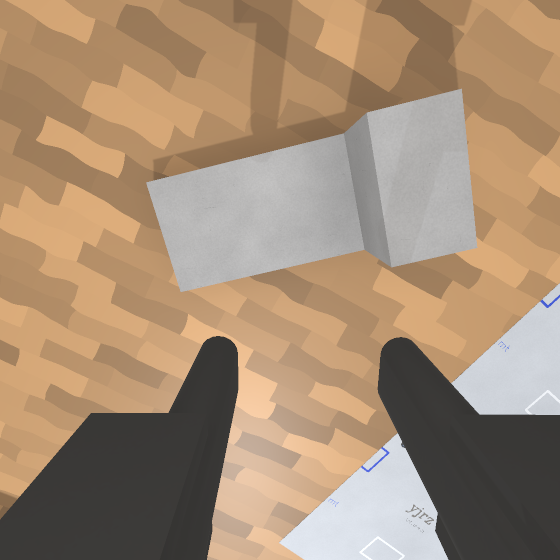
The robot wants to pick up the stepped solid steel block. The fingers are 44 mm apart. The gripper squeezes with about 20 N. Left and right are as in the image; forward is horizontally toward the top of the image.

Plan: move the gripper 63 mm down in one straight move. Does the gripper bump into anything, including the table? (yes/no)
no

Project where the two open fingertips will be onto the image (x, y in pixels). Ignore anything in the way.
[252, 305] and [342, 306]

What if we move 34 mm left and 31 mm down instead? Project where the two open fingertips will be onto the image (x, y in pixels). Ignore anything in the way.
[161, 330] and [271, 331]

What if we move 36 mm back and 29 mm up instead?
[230, 547] and [398, 548]

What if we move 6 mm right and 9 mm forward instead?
[258, 343] and [400, 343]

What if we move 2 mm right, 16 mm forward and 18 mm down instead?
[249, 303] and [372, 304]
